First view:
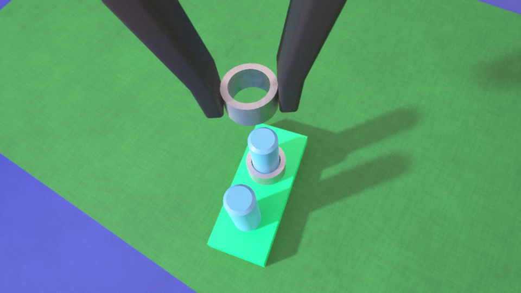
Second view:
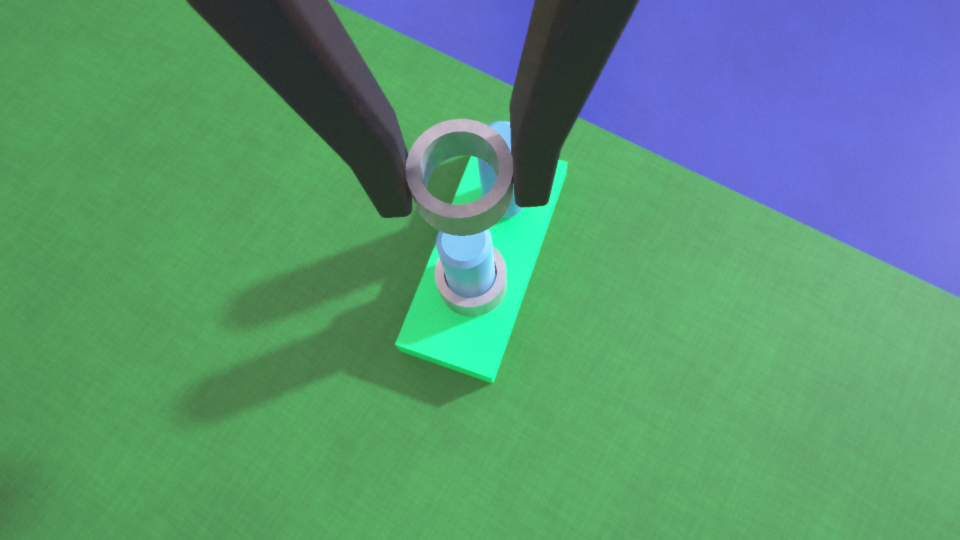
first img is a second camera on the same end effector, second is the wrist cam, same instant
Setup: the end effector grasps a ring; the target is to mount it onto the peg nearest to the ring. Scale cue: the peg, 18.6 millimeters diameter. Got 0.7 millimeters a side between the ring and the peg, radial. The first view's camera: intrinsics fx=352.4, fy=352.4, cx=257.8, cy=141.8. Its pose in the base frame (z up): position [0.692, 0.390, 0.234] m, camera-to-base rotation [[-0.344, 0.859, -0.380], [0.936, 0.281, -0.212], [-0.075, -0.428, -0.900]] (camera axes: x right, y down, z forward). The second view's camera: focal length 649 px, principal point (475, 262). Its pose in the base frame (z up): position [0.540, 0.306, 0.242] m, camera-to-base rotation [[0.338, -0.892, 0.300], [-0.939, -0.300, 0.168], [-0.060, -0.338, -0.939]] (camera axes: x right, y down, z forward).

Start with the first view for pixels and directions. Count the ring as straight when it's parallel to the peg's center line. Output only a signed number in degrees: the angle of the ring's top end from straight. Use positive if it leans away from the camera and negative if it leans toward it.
4
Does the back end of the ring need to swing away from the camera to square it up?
No
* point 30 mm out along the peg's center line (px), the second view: (455, 201)
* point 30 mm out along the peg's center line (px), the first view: (259, 113)
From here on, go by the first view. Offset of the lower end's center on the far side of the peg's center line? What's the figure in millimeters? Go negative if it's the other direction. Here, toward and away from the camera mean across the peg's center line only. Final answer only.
1
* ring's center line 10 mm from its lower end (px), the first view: (249, 90)
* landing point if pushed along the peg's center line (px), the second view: (472, 242)
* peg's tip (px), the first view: (262, 139)
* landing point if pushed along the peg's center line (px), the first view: (257, 137)
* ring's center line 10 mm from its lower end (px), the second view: (460, 174)
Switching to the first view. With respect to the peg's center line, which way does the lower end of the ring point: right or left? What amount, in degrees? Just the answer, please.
0 degrees
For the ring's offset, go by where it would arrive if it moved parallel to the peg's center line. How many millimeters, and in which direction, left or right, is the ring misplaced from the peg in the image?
3 mm, left
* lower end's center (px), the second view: (463, 189)
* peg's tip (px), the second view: (463, 240)
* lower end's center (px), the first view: (251, 103)
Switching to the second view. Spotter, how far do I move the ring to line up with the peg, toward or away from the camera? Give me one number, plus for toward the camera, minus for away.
-1 mm
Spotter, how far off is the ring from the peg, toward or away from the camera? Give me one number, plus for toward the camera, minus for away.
+1 mm
